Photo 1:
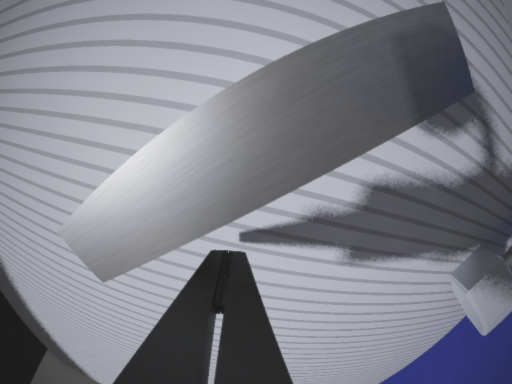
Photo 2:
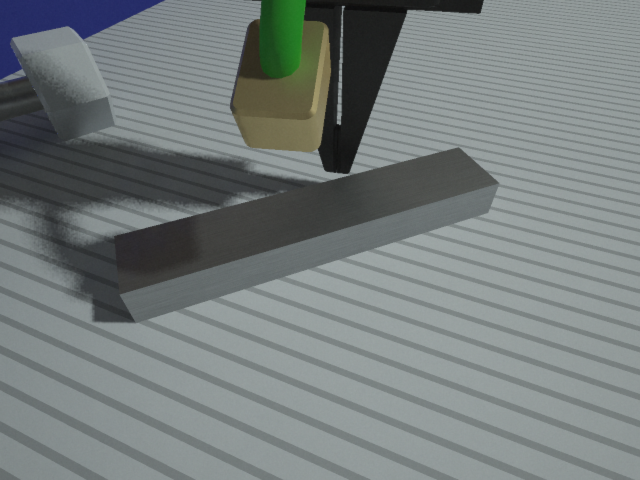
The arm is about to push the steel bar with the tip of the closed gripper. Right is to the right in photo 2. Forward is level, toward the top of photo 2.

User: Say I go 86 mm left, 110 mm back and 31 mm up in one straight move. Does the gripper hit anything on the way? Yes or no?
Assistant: Yes
